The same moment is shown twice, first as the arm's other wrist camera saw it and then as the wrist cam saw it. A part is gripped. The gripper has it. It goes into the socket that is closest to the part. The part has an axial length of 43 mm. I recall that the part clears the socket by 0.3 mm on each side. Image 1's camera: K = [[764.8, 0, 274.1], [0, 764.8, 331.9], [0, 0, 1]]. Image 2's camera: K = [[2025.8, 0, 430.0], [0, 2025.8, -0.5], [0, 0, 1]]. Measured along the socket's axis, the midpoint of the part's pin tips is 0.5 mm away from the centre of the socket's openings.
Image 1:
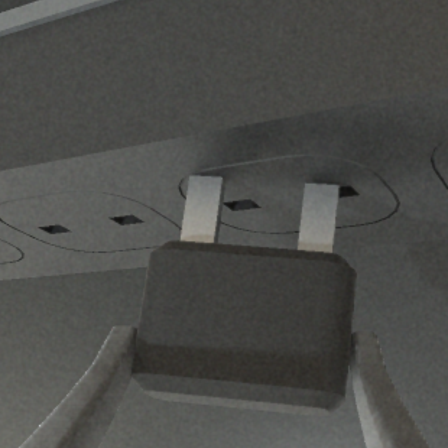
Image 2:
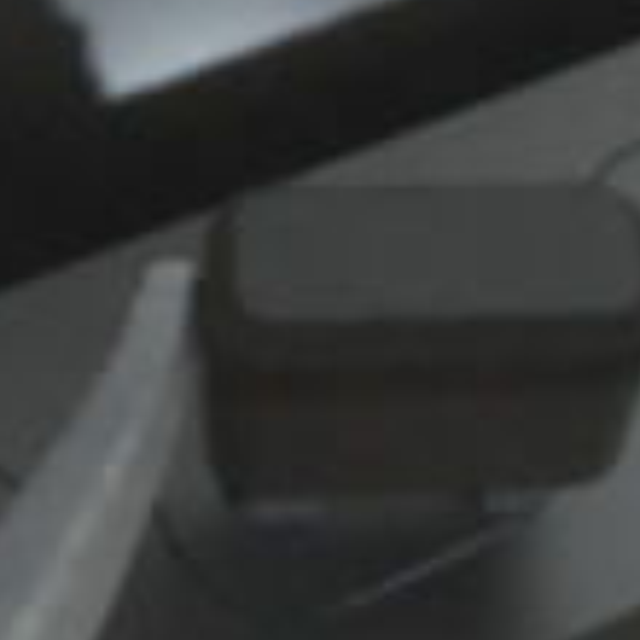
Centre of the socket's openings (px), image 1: (288, 199)
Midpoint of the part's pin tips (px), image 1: (264, 182)
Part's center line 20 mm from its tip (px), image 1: (252, 282)
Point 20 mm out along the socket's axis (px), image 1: (279, 294)
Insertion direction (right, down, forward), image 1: [0.09, -0.97, 0.23]
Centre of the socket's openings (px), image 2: (352, 424)
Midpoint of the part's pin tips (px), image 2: (398, 499)
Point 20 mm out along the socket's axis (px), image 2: (360, 318)
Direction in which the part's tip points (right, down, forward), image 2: [-0.09, 0.65, 0.75]
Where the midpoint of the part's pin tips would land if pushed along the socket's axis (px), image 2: (398, 501)
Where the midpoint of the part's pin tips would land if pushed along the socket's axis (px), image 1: (265, 179)
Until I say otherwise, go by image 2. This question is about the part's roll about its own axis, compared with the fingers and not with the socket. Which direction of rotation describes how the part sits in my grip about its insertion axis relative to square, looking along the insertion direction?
Counterclockwise
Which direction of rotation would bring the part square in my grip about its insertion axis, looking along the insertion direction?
Clockwise
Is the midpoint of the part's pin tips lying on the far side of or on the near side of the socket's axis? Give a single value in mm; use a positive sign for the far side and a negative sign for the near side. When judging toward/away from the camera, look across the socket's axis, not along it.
-7.8
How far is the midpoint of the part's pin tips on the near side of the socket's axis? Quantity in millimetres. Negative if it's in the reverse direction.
+7.8
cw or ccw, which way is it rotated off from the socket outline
cw
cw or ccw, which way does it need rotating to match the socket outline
ccw
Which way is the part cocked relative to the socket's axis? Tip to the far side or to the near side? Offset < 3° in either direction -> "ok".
ok
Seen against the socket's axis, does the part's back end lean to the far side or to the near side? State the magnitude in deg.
1° to the far side
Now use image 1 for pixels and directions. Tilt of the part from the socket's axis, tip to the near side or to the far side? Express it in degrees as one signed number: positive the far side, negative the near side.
-1
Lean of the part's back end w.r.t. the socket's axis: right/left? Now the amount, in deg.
1° left
